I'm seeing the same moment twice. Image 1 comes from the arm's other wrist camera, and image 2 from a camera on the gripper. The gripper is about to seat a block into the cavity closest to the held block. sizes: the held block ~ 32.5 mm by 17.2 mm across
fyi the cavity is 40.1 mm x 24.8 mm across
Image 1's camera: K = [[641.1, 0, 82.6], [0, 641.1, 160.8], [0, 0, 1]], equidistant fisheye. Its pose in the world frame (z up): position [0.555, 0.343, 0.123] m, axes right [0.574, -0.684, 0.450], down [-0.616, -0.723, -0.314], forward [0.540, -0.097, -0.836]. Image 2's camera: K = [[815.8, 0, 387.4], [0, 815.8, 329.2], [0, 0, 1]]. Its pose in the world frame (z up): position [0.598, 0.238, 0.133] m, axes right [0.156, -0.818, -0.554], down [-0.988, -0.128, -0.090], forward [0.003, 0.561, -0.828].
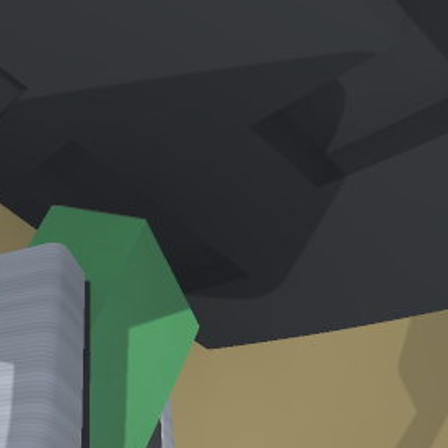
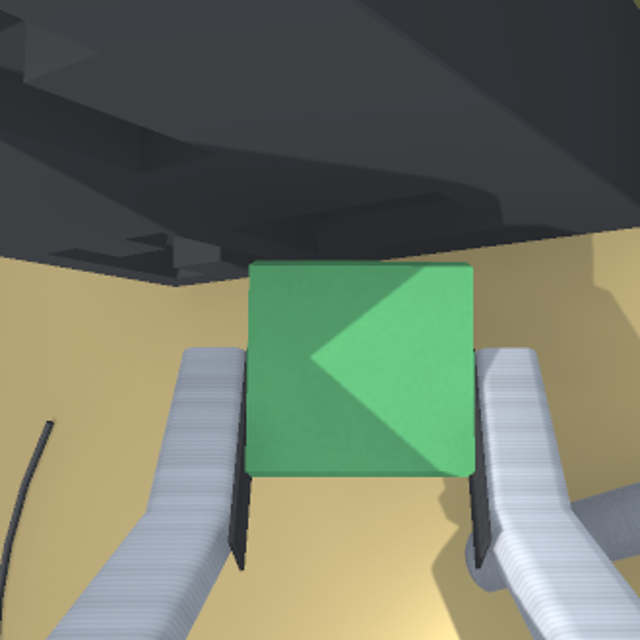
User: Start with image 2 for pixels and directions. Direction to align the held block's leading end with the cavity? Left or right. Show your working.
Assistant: Leading end at [361, 270], cavity at [367, 227]
Gap along the axis ≈ 8.0 mm
Pushed straight in, it lands at [361, 220]
Its miss has a component of 5.8 px left
Scale that way ≈ 6.25 px/mm
Offset = 5.8 / 6.25 = 0.9 mm
Answer: right
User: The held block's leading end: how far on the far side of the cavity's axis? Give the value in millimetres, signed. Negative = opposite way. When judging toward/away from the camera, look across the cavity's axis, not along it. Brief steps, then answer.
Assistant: Image 2: leading end at [361, 270], cavity at [367, 227]
Image 1: leading end at [133, 267], cavity at [129, 229]
Let g be the gap along the axis, d the offset away from image 2's camera, and s the offset to the right in image 2
s ≈ -0.9 mm
In image 2 it looks 6.6 mm out along the axis: 0.97 g + 0.23 d = 6.6
In image 1 it looks 3.5 mm across the axis (right is positive): -0.83 d + 0.56 s = 3.5
Solving: g = 7.9 mm, d = -4.8 mm
Answer: -4.8
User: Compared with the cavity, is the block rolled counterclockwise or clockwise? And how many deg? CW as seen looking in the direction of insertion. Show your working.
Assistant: Across its leading end, its midline runs from [262, 270] to [459, 271]
Matched to the cavity, that would run from [286, 279] to [447, 260]
So it's rolled about 35° clockwise
Answer: clockwise, 35 degrees
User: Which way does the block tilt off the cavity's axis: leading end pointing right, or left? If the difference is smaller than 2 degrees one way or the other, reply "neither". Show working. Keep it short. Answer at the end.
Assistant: Leading end at [361, 270]
30 mm back along its center line: [360, 465]
If it were straight, that would be at [360, 465]
The difference has a component of 0.0 px right
At about 6.58 px/mm, that's 0.0 / 6.58 = 0.0 mm
Its tail end leans asin(0.0 / 30) = 0° that way
Answer: neither
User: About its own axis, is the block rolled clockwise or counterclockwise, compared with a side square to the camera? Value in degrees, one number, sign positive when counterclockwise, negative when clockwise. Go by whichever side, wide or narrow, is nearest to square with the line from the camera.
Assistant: 0
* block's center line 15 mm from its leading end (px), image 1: [95, 342]
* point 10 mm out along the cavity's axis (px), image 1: [106, 274]
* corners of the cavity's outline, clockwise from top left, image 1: [15, 183], [72, 139], [250, 276], [171, 297]
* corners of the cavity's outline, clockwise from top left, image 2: [224, 229], [435, 191], [512, 226], [318, 254]
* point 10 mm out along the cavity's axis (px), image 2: [367, 288]
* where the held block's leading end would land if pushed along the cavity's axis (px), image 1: [151, 230]
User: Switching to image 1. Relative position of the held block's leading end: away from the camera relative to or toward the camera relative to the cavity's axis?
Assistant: toward
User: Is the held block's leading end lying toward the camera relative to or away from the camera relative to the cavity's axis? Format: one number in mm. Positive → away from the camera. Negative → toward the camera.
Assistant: -3.4
